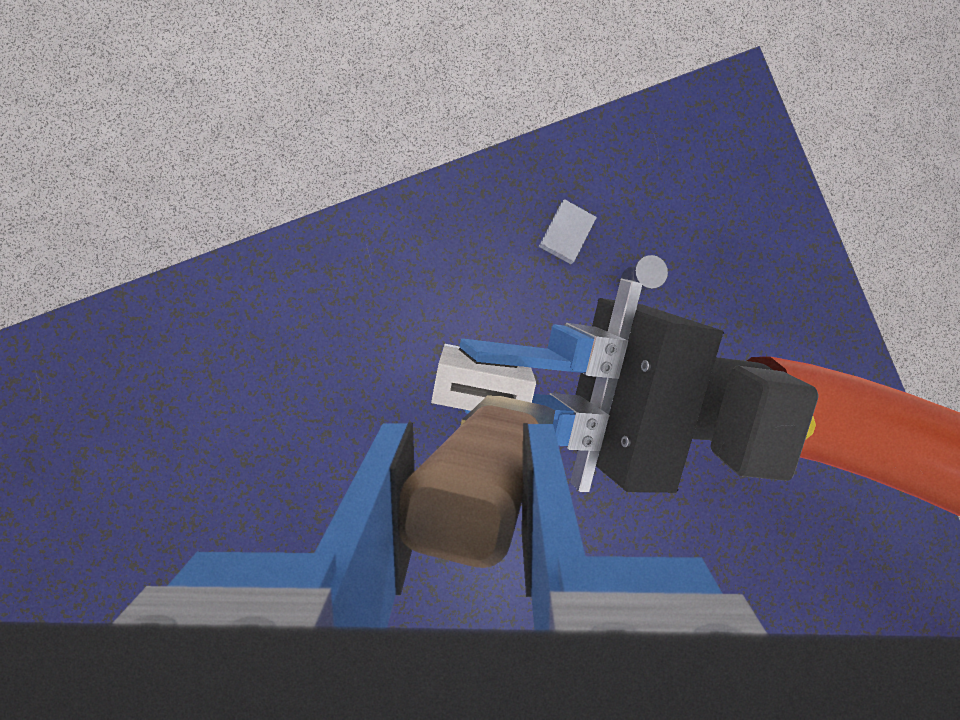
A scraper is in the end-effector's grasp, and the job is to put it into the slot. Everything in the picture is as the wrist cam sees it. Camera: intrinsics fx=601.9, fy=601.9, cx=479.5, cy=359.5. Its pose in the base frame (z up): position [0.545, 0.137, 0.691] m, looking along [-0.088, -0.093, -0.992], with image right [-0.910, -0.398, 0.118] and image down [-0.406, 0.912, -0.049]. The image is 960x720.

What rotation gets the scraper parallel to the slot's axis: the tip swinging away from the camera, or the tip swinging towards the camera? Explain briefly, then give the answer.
Tip at [522, 401]
50 mm back along its center line: [507, 428]
If it were straight, that would be at [534, 456]
The difference has a component of 29.1 px towards the camera
At about 3.55 px/mm, that's 29.1 / 3.55 = 8.2 mm
Its rear end leans asin(8.2 / 50) = 9° that way, so its tip points away from the camera
Final answer: towards
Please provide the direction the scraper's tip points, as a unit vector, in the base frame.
[-0.20, -0.22, -0.96]
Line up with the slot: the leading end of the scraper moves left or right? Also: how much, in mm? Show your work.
Tip at [522, 401], slot at [483, 393]
Gap along the axis ≈ 16.0 mm
Pushed straight in, it lands at [519, 389]
Its miss has a component of 36.5 px right
Scale that way ≈ 2.68 px/mm
Offset = 36.5 / 2.68 = 13.6 mm
Final answer: 13.6 mm left
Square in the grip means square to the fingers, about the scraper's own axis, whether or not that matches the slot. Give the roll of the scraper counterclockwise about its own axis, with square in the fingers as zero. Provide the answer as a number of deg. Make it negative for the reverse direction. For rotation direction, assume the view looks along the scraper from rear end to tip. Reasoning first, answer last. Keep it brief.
Across its tip, its midline runs from [500, 397] to [545, 406]
Square in the fingers, that would run from [499, 401] to [545, 402]
So it's rolled about 11° clockwise
Final answer: -11
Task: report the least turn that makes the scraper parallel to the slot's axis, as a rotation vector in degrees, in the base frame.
[-4, -11, 3]
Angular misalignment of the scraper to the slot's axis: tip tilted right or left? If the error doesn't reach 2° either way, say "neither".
right
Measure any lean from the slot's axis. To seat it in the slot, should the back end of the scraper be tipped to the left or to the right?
right
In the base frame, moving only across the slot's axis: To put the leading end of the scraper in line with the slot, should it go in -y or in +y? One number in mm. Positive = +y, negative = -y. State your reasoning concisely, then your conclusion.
Move right ≈ -13.6 mm, along [-0.85, -0.50, 0.15]
Move away from the camera ≈ -0.2 mm, along [-0.52, 0.82, -0.25]
y: -13.6 × -0.5 + -0.2 × 0.82 = 6.6 mm
Final answer: 6.6
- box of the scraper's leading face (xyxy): [499, 395, 545, 407]
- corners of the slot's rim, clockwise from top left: [451, 382], [516, 395], [514, 403], [450, 390]
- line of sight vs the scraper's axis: 9°
